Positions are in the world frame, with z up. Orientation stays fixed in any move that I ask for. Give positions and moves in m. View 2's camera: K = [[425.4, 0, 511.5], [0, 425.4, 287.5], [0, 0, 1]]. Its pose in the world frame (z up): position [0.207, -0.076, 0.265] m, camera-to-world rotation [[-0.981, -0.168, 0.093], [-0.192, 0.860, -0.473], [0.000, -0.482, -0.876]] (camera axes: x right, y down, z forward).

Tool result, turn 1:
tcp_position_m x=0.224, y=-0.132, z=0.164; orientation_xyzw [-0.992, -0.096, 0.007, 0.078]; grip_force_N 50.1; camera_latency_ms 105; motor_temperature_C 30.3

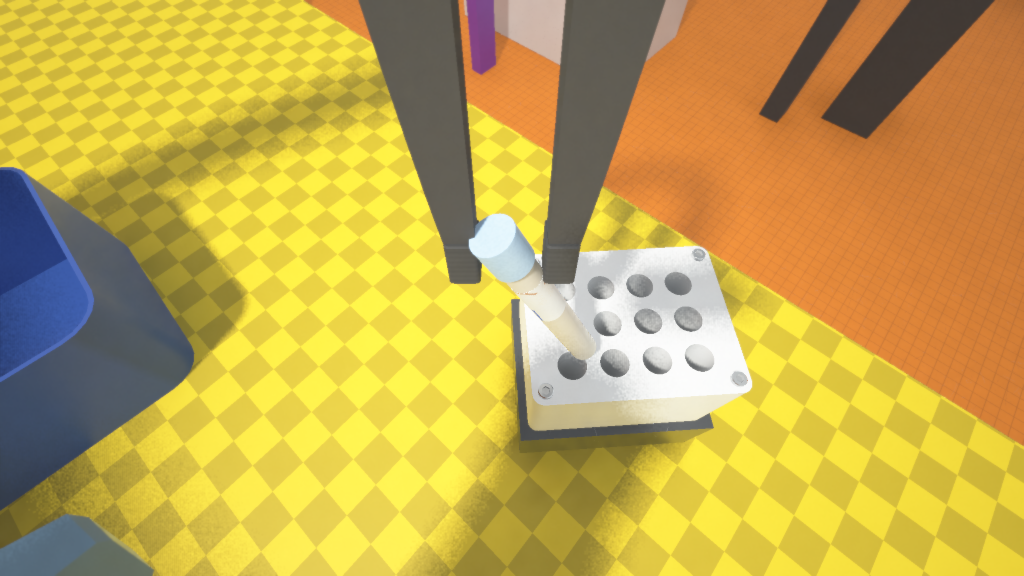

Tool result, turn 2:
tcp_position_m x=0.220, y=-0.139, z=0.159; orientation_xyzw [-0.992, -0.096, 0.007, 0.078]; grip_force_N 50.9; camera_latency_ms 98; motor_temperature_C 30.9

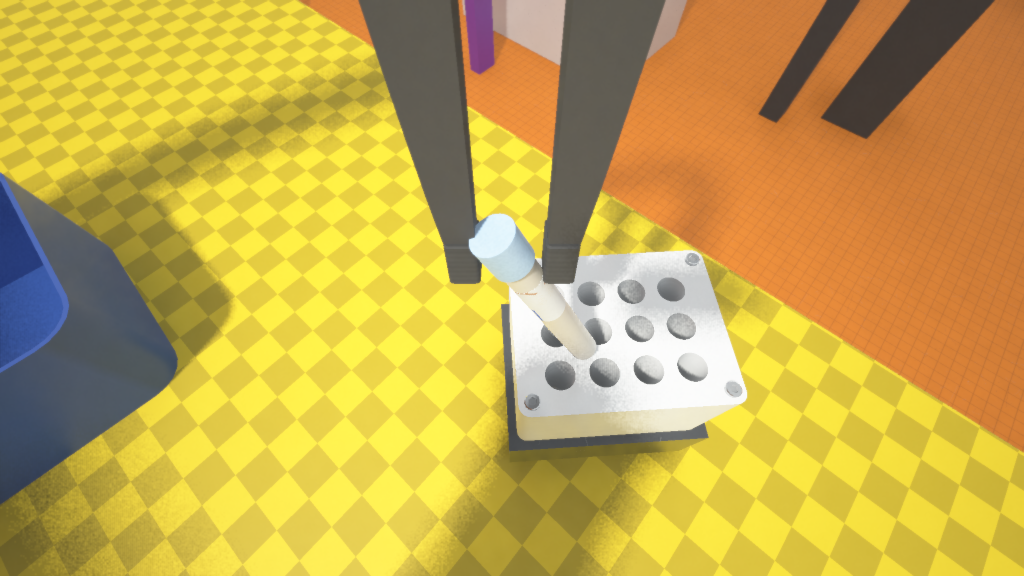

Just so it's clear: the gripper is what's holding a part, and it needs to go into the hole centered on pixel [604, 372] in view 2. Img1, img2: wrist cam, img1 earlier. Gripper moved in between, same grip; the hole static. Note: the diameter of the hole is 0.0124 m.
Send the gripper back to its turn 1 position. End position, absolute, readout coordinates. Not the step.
x=0.224, y=-0.132, z=0.164
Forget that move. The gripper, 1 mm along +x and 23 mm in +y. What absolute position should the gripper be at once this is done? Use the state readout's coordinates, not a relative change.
x=0.221, y=-0.116, z=0.159
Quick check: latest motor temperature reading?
30.9 C
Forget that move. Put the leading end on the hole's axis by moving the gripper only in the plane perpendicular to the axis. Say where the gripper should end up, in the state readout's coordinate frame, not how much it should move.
x=0.210, y=-0.132, z=0.159
